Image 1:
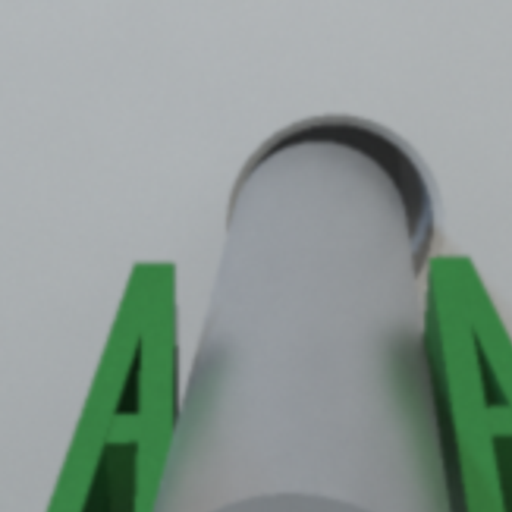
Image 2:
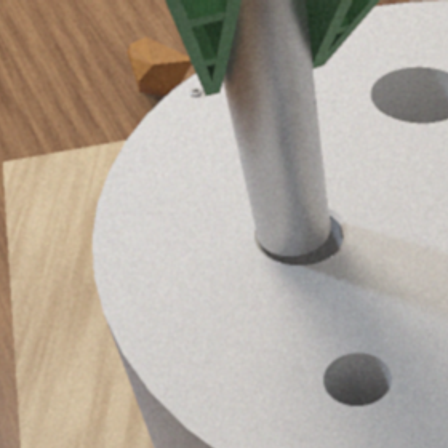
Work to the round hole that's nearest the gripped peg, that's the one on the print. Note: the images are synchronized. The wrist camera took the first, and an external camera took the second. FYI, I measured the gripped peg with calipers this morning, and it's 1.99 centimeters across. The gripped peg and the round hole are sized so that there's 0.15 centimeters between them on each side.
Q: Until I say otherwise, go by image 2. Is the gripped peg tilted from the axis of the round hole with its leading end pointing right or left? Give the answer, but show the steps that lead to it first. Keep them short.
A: Leading end at (293, 228)
50 mm back along its center line: (266, 66)
If it were straight, that would be at (275, 53)
The difference has a component of 10.5 px left
At about 4.62 px/mm, that's 10.5 / 4.62 = 2.3 mm
Its rear end leans asin(2.3 / 50) = 3° that way, so its leading end points right
=> right

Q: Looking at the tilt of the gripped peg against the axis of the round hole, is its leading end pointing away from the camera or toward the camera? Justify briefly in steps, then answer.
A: If it were straight, the gripped peg would be seen about 49° from end-on
It's seen about 44° from end-on
Its rear end leans 49 - 44 = 5° toward the camera, so its leading end points away from the camera
=> away

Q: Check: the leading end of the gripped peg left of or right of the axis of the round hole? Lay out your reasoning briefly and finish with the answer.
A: Leading end at (293, 228), round hole at (301, 233)
Gap along the axis ≈ 2.6 mm
Pushed straight in, it lands at (294, 235)
Its miss has a component of 7.2 px left
Scale that way ≈ 3.72 px/mm
Offset = 7.2 / 3.72 = 1.9 mm
=> left

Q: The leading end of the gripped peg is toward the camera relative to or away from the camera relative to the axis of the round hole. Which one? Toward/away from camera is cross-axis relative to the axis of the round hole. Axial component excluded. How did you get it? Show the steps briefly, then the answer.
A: Leading end at (293, 228), round hole at (301, 233)
Gap along the axis ≈ 2.6 mm
Pushed straight in, it lands at (294, 235)
Its miss has a component of 1.8 px toward the camera
Scale that way ≈ 2.49 px/mm
Offset = 1.8 / 2.49 = 0.7 mm
=> toward

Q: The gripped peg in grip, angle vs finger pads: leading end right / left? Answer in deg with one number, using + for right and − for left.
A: +4

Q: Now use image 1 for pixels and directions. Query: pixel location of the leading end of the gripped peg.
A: (319, 228)

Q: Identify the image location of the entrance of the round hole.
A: (335, 224)

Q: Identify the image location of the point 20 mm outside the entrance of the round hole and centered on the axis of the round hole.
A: (348, 256)

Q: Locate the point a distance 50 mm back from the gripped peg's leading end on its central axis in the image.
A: (311, 373)

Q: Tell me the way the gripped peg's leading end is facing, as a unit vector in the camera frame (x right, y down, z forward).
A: [0.06, -0.05, 1.00]

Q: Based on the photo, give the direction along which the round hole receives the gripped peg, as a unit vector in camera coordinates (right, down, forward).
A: [-0.01, 0.03, 1.00]

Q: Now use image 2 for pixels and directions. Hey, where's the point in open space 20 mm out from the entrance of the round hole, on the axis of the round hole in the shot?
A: (295, 172)

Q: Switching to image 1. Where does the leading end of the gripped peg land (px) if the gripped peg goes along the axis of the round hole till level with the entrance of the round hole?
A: (318, 224)

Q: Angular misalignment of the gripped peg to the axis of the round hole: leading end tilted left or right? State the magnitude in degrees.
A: right, 4°

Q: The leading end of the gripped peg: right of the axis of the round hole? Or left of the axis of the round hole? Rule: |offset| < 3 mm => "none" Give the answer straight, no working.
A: none
